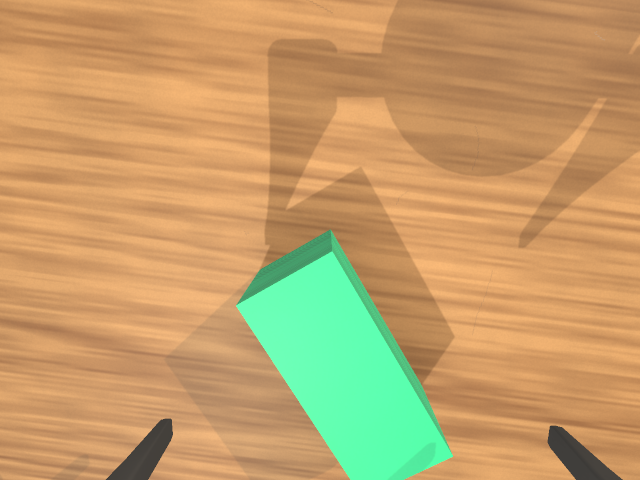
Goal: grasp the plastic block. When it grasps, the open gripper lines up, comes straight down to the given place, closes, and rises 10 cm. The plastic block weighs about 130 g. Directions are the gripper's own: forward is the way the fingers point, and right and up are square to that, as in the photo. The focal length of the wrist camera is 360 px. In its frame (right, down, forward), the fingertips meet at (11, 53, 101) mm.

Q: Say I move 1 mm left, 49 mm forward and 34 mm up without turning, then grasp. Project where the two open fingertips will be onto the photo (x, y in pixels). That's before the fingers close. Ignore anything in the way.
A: (215, 264) and (481, 267)

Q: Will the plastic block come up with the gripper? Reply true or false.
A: false

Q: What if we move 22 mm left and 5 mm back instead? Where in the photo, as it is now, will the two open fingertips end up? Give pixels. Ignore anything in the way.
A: (82, 438) and (473, 445)
